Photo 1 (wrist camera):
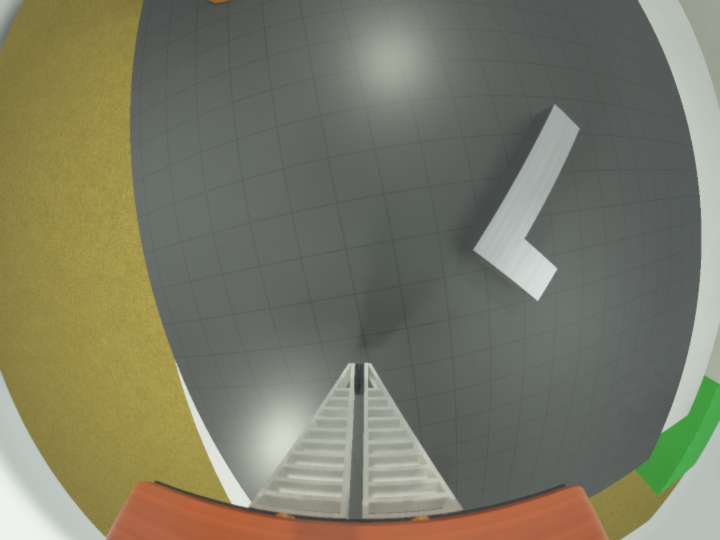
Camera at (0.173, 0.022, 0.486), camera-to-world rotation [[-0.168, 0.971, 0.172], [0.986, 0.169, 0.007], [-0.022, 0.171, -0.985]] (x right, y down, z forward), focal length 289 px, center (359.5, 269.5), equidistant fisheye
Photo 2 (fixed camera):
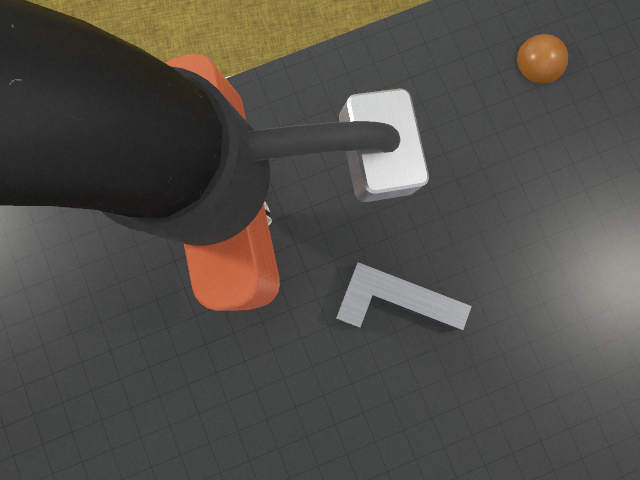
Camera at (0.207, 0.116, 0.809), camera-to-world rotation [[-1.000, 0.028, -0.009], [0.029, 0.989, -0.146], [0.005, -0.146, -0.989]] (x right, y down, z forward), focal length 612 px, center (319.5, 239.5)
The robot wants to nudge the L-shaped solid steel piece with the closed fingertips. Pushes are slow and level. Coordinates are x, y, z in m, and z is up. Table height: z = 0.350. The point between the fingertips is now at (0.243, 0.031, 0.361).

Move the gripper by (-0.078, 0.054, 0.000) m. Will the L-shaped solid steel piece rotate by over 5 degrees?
No.

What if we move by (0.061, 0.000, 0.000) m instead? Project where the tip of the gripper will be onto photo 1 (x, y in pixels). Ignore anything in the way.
(342, 454)

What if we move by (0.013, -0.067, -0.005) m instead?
(234, 360)

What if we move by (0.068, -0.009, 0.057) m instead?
(313, 537)
